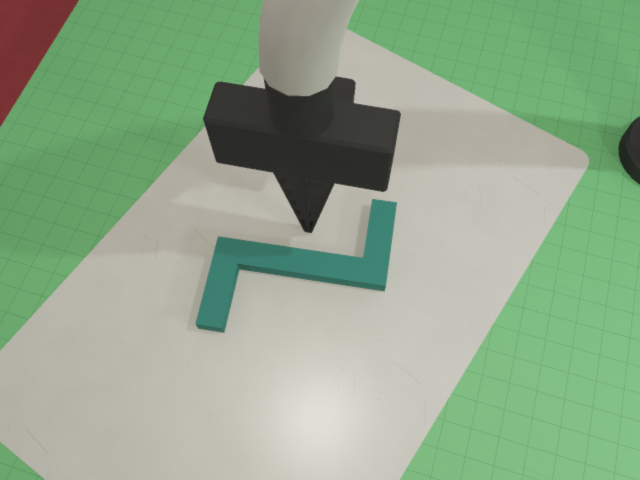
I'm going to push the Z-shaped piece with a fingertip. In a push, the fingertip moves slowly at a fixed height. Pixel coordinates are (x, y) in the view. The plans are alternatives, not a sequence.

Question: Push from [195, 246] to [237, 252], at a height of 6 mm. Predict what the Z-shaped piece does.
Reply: It slides along with almost no turn.

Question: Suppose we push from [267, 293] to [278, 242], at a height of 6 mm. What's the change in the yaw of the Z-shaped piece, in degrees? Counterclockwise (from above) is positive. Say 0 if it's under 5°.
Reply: -18

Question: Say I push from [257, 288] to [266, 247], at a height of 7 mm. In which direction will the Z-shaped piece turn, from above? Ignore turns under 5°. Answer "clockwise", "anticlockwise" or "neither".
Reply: clockwise
